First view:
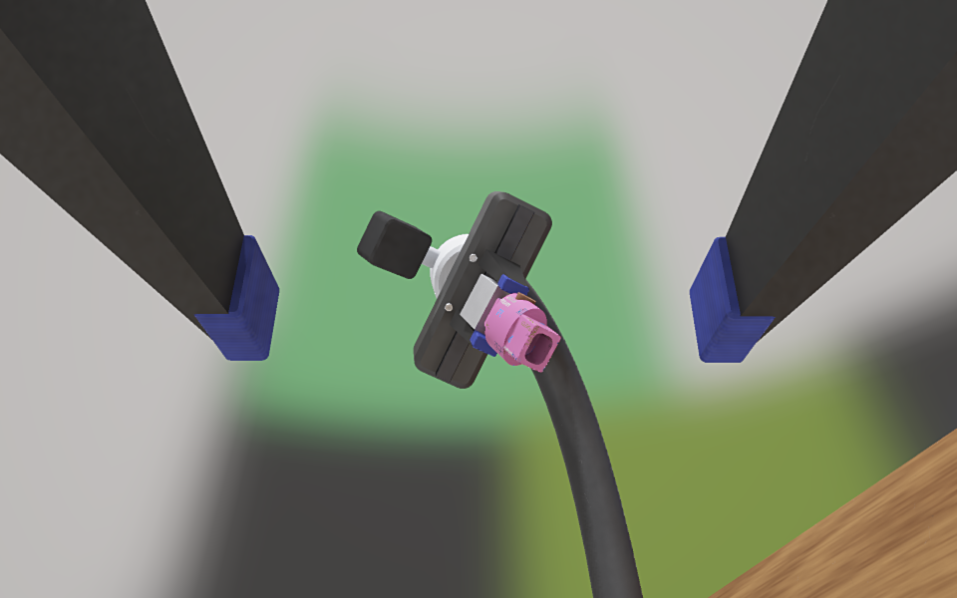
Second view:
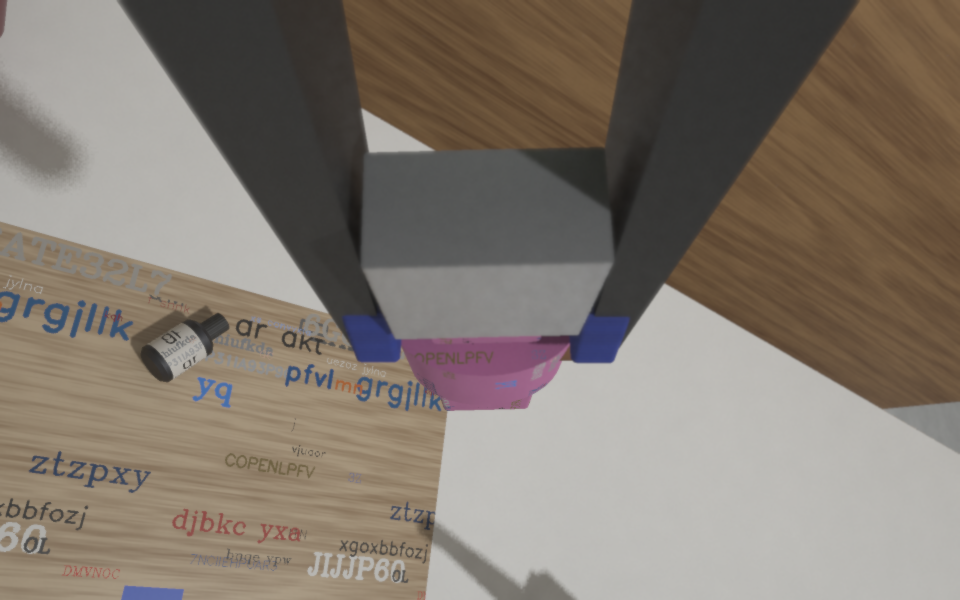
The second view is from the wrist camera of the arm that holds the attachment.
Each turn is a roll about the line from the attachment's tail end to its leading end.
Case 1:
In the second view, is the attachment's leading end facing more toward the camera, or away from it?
Away

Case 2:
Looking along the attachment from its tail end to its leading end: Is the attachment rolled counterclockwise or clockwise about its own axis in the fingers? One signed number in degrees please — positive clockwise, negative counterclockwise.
-2
